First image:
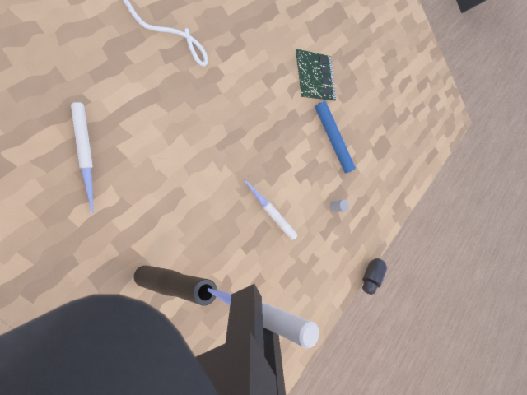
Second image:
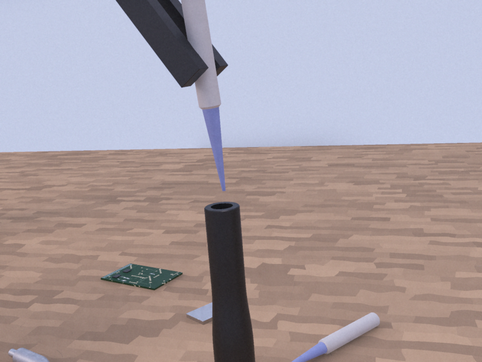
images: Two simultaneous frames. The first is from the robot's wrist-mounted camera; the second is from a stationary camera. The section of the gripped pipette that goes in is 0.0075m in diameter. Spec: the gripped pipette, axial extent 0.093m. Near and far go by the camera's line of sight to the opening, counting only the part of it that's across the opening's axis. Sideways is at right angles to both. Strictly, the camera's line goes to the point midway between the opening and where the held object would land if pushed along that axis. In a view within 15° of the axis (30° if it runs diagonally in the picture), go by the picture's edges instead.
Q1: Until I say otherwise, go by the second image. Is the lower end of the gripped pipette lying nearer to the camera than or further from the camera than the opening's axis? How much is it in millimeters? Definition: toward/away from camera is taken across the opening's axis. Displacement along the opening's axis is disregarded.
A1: 2.2 mm further
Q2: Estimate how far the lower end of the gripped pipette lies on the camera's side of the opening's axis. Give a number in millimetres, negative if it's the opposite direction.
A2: -2.2
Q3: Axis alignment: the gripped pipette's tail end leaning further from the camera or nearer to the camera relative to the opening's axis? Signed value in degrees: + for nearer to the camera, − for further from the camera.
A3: 1
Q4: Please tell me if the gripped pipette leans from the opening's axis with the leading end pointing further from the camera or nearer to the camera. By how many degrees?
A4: 1° further
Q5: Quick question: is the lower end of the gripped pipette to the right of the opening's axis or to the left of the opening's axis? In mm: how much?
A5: 1.6 mm right
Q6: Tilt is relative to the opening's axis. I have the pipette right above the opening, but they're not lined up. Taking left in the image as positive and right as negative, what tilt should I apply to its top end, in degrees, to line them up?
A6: -4°
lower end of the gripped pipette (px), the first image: (208, 289)
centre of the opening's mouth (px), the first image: (205, 292)
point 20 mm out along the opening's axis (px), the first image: (220, 296)
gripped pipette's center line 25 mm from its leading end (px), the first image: (228, 298)
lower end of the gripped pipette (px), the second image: (224, 190)
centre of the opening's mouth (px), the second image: (221, 206)
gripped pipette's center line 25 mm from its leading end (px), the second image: (215, 136)
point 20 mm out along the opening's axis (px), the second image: (218, 162)
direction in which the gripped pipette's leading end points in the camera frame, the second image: [0.15, 0.96, 0.24]
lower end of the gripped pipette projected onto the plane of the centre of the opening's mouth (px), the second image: (225, 204)
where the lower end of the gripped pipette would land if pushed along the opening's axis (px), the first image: (203, 288)
